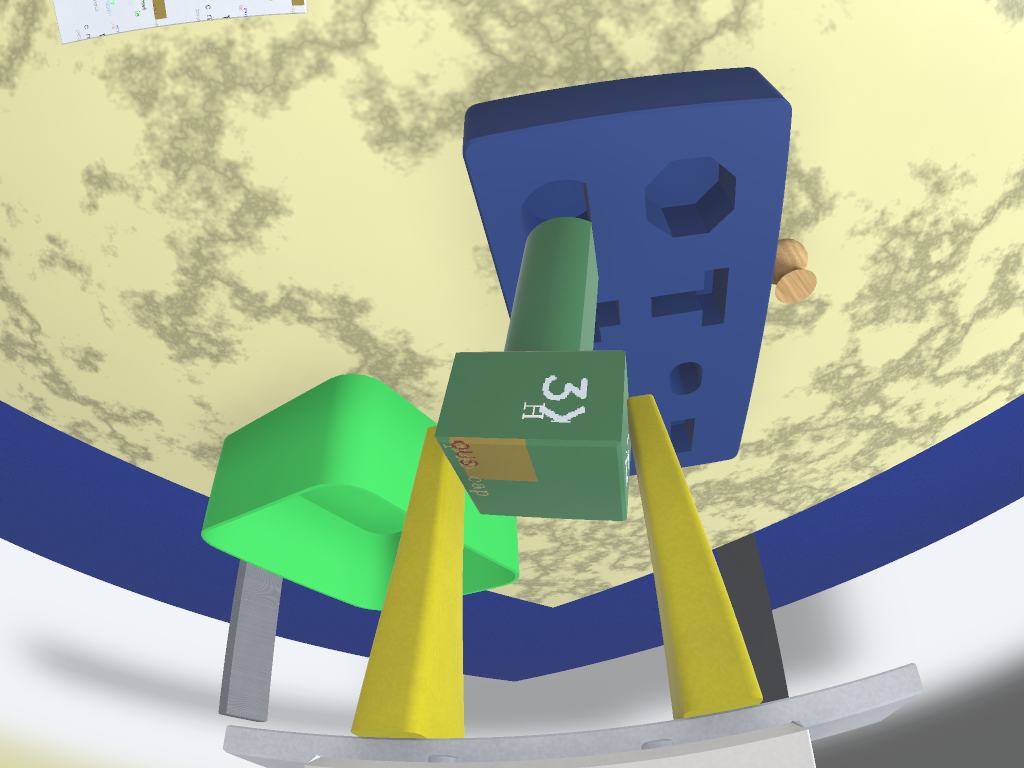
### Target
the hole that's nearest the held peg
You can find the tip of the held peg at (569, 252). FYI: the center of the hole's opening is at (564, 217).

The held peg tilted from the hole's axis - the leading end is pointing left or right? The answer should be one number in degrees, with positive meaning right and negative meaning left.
11

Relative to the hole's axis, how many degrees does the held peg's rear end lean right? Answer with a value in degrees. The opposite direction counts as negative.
-11

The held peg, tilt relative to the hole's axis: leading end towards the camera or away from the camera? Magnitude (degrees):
1° towards

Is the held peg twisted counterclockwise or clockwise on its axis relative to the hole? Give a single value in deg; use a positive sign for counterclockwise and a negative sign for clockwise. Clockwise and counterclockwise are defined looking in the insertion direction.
0

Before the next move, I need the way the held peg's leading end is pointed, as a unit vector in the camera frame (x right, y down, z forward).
[0.15, -0.81, 0.57]

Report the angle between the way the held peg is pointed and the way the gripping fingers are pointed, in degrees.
14

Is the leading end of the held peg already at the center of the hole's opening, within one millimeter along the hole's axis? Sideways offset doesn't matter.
No

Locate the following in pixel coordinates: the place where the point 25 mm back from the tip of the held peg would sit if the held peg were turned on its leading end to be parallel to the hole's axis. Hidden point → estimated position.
(578, 303)

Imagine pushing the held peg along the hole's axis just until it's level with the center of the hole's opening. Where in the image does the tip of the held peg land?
(563, 217)

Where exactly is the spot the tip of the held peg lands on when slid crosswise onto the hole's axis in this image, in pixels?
(570, 251)
